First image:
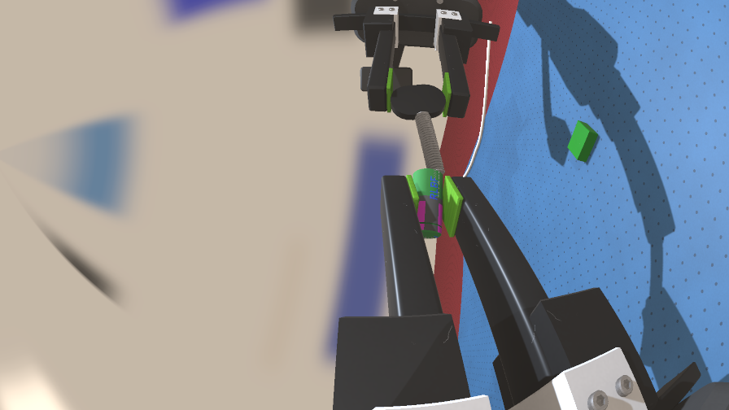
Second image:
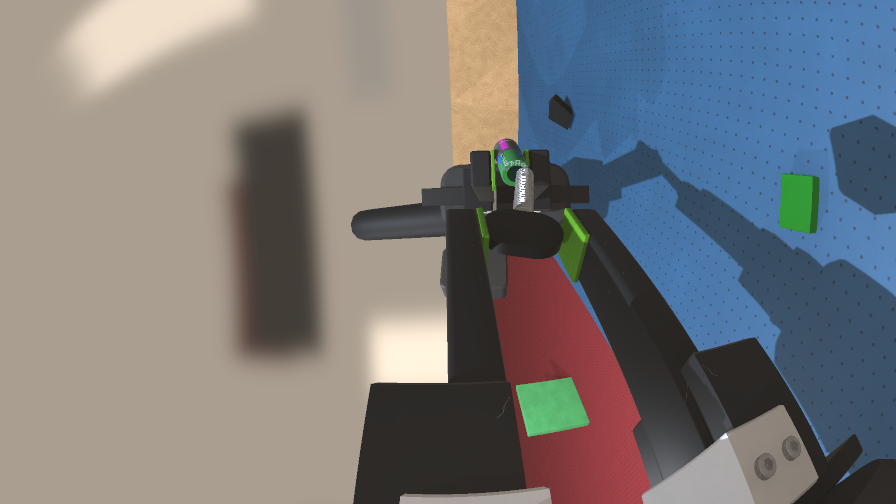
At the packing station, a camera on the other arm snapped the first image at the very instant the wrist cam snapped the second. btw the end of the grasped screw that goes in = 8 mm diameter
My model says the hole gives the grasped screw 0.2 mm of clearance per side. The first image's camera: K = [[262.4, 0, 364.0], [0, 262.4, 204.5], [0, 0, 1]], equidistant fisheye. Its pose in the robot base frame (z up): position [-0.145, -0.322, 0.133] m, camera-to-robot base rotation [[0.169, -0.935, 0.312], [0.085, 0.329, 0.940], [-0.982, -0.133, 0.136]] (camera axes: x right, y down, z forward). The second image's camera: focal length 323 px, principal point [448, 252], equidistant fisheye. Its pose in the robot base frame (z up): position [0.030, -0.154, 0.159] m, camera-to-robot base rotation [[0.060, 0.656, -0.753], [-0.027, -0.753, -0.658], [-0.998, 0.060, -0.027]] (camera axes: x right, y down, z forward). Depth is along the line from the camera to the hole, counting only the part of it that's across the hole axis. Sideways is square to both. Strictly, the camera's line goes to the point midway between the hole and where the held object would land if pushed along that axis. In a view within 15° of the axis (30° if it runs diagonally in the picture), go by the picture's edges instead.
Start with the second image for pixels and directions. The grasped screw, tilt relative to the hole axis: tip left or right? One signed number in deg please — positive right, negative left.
12
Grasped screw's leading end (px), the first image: [436, 173]
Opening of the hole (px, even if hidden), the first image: [428, 175]
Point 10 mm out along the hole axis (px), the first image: [428, 155]
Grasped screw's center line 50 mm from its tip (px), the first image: [414, 89]
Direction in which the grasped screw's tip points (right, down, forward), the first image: [0.10, 0.94, -0.32]
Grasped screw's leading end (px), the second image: [524, 174]
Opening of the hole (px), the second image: [516, 173]
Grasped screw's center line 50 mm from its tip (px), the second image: [521, 249]
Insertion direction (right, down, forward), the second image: [-0.01, -0.66, 0.75]
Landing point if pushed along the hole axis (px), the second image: [524, 173]
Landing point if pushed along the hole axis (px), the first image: [436, 175]
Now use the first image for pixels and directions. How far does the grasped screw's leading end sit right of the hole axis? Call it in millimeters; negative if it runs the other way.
3.8
